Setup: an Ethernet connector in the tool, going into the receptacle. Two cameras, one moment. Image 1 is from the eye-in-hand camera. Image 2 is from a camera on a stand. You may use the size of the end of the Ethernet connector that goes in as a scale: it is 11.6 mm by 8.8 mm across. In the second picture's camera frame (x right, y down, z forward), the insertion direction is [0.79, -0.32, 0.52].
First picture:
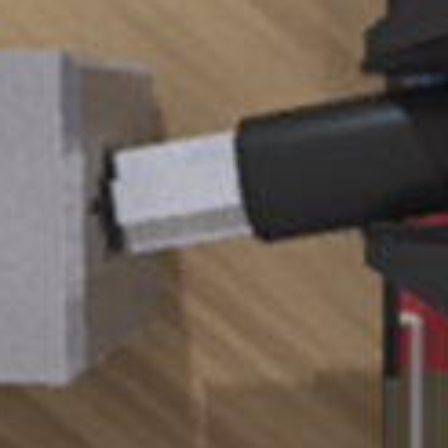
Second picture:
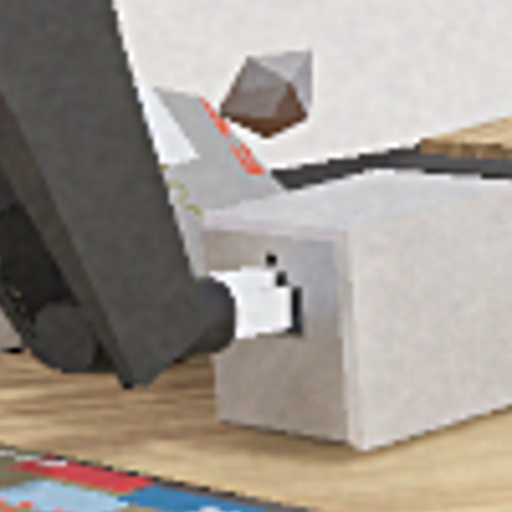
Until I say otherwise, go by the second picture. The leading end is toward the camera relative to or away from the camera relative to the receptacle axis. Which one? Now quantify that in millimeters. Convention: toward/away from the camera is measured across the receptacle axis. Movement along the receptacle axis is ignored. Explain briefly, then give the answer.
The second picture: leading end at [262, 303], receptacle at [275, 310]
The first picture: leading end at [131, 202], receptacle at [113, 201]
Let g be the gap along the axis, d the offset away from the second picture's camera, and s the offset downward in the second picture
s ≈ -1.6 mm
In the second picture it looks 1.8 mm out along the axis: 0.77 g + 0.64 d = 1.8
In the first picture it looks 0.1 mm across the axis (down is positive): 0.94 d - 0.33 s = 0.1
Solving: g = 2.7 mm, d = -0.5 mm
Answer: 0.5 mm toward
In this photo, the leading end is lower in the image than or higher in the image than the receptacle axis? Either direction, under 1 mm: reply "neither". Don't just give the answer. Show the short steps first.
Leading end at [262, 303], receptacle at [275, 310]
Gap along the axis ≈ 2.7 mm
Pushed straight in, it lands at [275, 300]
Its miss has a component of 10.0 px up in the image
Scale that way ≈ 6.11 px/mm
Offset = 10.0 / 6.11 = 1.6 mm
Answer: Higher
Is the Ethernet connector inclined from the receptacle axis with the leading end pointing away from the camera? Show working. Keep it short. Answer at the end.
If it were straight, the Ethernet connector would be seen about 50° from end-on
It's seen about 39° from end-on
Its back end leans 50 - 39 = 11° toward the camera, so its leading end points away from the camera
Answer: Yes
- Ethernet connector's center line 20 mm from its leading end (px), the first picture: [293, 173]
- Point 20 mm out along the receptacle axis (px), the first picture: [278, 201]
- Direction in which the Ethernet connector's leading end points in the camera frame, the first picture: [-0.97, 0.17, 0.19]
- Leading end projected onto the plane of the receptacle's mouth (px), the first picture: [109, 202]
